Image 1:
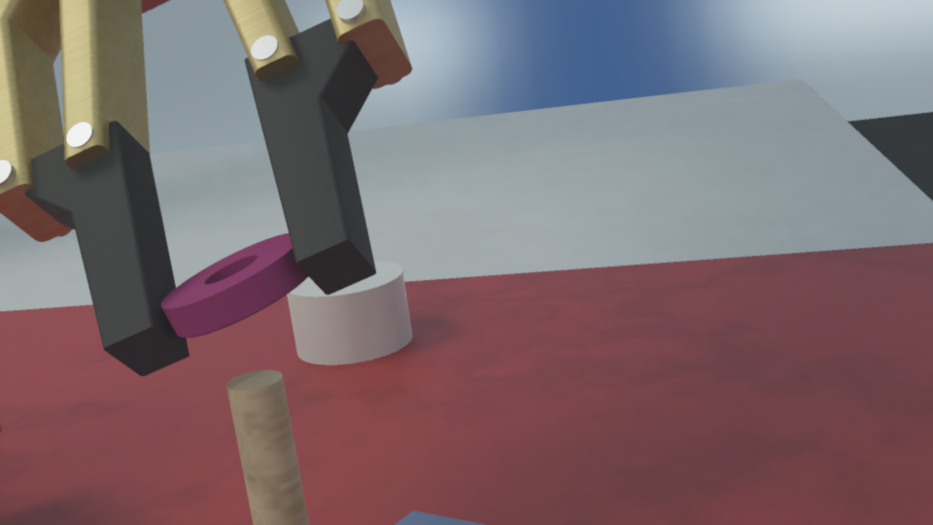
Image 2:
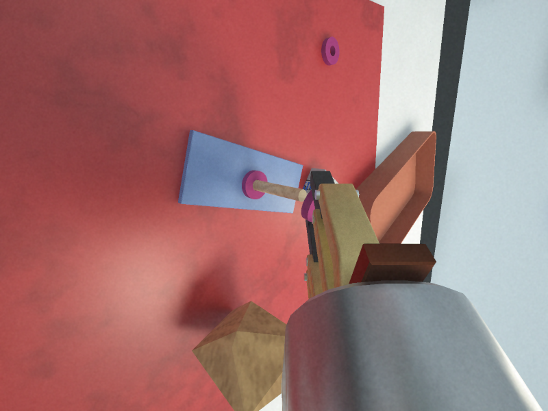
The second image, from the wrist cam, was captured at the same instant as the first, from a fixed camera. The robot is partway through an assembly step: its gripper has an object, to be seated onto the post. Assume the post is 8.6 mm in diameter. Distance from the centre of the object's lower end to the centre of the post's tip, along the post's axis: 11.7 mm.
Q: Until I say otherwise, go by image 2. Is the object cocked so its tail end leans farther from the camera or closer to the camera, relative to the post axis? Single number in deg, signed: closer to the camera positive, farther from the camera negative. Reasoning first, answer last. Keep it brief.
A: Leading end at [312, 201]
10 mm back along its center line: [325, 208]
If it were straight, that would be at [325, 204]
The difference has a component of 1.7 px farther from the camera
At about 0.9 px/mm, that's 1.7 / 0.9 = 1.9 mm
Its tail end leans asin(1.9 / 10) = 11° that way, so its leading end points closer to the camera
Answer: -11
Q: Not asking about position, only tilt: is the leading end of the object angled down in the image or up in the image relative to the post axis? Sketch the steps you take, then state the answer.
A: Leading end at [312, 201]
10 mm back along its center line: [325, 208]
If it were straight, that would be at [325, 204]
The difference has a component of 3.8 px down in the image
At about 1.64 px/mm, that's 3.8 / 1.64 = 2.3 mm
Its tail end leans asin(2.3 / 10) = 13° that way, so its leading end points up in the image
Answer: up
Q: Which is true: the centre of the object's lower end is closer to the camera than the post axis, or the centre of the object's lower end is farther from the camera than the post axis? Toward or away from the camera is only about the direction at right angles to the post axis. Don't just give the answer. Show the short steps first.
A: Image 2: leading end at [312, 201], post at [302, 195]
Image 1: leading end at [246, 299], post at [254, 380]
Let g be the gap along the axis, d the offset away from image 2's camera, and s the offset downward in image 2
s ≈ 2.5 mm
In image 2 it looks 6.9 mm out along the axis: 0.78 g + 0.62 d - 0.01 s = 6.9
In image 1 it looks 12.4 mm out along the axis: 0.95 g - 0.22 d + 0.24 s = 12.4
Solving: g = 11.6 mm, d = -3.5 mm
Answer: closer
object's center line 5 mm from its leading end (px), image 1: [231, 270]
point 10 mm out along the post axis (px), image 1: [243, 318]
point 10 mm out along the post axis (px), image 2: [314, 198]
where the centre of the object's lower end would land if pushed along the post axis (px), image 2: [298, 198]
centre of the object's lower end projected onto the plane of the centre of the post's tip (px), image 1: [259, 370]
